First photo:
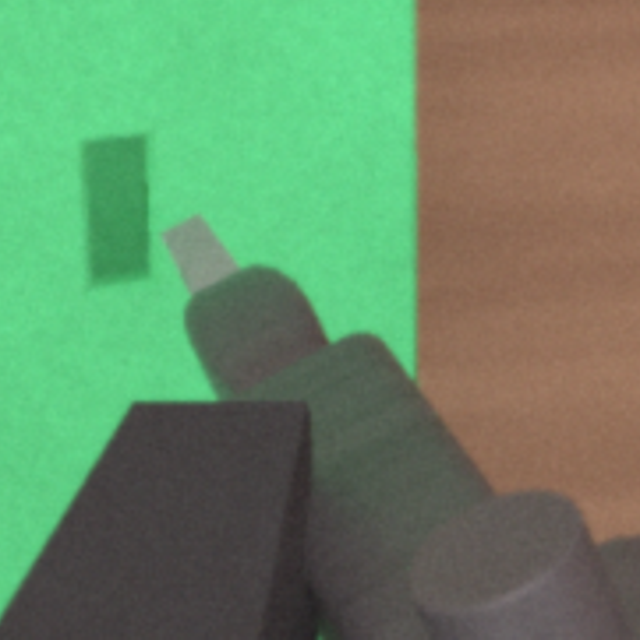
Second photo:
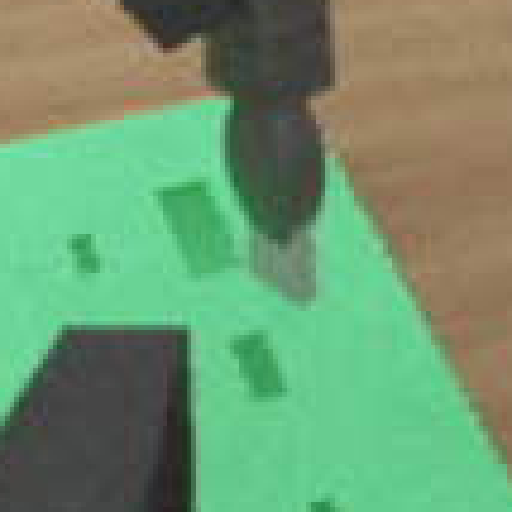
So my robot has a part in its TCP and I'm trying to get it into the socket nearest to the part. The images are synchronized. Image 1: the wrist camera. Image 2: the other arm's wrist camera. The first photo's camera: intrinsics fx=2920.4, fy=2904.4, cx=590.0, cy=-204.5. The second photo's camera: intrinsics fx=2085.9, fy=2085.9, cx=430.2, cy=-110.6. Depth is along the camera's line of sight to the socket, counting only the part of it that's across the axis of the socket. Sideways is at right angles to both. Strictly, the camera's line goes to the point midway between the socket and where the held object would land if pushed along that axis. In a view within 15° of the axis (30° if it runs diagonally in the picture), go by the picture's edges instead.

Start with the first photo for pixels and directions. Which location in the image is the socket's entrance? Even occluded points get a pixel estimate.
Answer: (120, 214)
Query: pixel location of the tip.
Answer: (207, 281)
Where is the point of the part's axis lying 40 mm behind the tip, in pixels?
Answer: (442, 617)
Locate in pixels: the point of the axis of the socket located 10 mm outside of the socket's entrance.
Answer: (162, 289)
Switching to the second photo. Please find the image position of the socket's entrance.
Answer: (259, 364)
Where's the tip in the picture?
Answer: (282, 286)
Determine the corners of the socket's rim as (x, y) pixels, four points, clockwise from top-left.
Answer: (229, 338), (262, 330), (289, 390), (256, 399)
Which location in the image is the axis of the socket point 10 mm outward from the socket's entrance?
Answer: (256, 287)
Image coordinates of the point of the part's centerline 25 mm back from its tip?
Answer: (268, 64)
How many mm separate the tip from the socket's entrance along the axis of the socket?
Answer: 9.5 mm
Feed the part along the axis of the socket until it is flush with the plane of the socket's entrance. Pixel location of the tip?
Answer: (285, 359)
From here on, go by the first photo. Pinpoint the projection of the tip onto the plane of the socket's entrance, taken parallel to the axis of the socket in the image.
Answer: (165, 211)
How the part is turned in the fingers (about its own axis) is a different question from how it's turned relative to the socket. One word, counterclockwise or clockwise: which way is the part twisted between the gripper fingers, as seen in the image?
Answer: counterclockwise
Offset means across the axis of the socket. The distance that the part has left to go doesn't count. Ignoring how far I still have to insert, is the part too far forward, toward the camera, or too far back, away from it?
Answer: It's too far back.
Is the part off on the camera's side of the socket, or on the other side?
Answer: the other side
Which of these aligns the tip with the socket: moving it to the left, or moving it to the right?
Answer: left
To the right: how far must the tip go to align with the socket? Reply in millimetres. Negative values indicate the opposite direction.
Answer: -2.2
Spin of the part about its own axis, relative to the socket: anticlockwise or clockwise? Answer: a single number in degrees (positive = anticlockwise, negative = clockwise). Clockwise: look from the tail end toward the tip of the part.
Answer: +21
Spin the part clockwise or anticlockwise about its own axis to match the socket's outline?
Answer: clockwise
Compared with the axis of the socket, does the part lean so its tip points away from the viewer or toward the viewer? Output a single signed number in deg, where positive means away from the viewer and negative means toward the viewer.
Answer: +4
